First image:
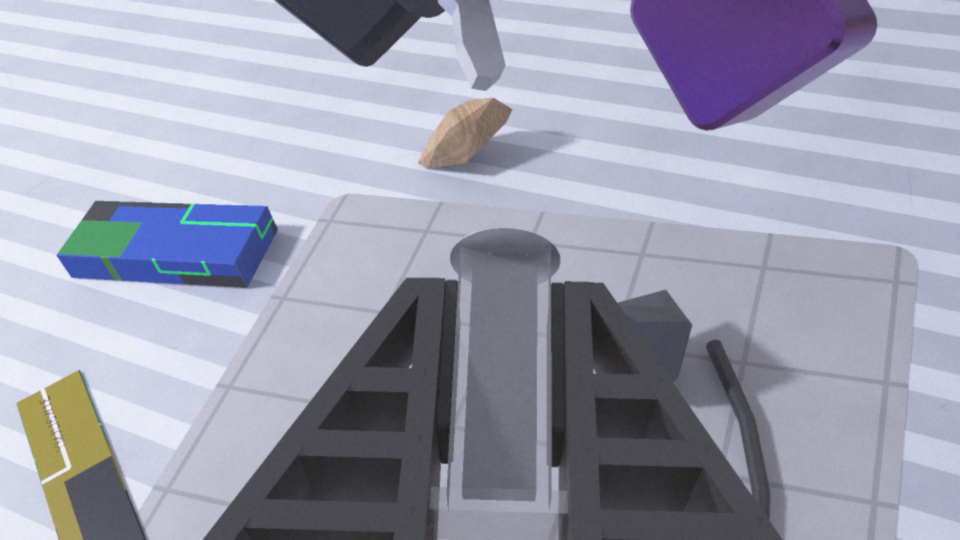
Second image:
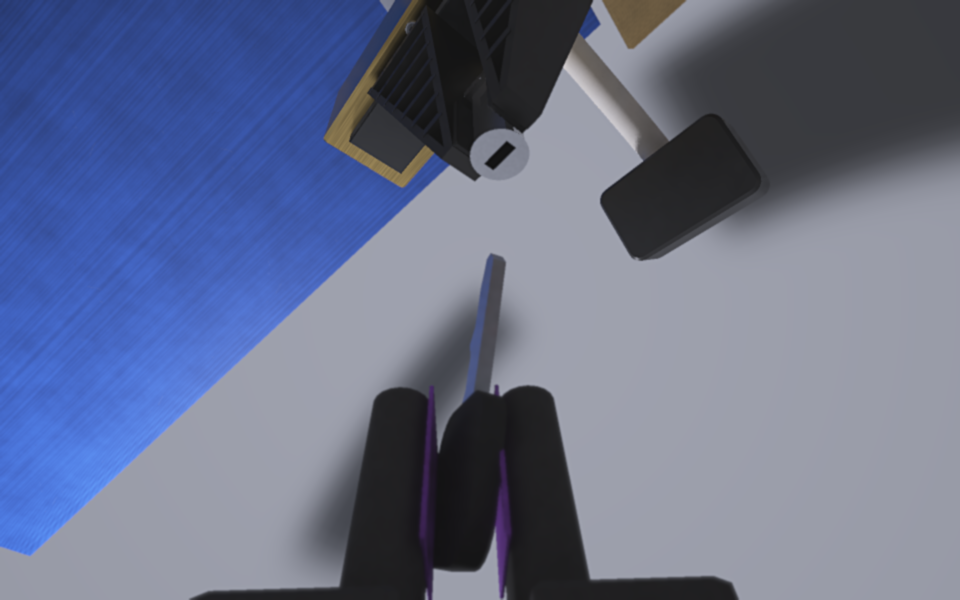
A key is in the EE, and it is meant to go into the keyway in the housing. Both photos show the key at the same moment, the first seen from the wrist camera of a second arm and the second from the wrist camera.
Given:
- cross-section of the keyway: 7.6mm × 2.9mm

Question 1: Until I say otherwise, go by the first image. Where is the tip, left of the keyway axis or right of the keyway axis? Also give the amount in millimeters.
3.8 mm left
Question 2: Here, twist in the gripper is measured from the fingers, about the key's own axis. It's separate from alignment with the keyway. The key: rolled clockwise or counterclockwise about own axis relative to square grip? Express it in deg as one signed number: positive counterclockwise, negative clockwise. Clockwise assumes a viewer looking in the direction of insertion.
-17
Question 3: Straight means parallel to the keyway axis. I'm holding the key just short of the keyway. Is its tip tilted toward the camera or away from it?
Toward the camera.
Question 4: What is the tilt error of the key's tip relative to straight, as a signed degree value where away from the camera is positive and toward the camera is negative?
-3°
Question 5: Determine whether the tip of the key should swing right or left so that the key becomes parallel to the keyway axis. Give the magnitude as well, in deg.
11 deg left
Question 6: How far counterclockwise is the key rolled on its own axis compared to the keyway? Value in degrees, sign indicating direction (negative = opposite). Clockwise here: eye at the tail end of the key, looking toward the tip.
21
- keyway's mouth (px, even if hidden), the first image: [505, 260]
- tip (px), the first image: [481, 83]
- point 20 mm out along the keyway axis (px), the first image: [508, 133]
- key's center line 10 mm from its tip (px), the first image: [470, 34]
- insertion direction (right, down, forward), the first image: [-0.03, 0.84, -0.55]
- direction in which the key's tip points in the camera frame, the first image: [0.16, 0.80, -0.58]
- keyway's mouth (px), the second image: [499, 155]
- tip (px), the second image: [494, 258]
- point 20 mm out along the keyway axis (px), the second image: [505, 215]
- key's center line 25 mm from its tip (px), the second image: [477, 380]
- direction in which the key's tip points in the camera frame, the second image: [0.13, -0.84, 0.53]
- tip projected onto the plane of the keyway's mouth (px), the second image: [488, 167]
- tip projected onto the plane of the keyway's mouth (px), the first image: [473, 259]
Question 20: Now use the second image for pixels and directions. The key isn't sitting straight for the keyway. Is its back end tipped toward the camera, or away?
Away
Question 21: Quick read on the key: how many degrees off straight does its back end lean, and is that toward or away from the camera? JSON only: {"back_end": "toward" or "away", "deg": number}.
{"back_end": "away", "deg": 6}
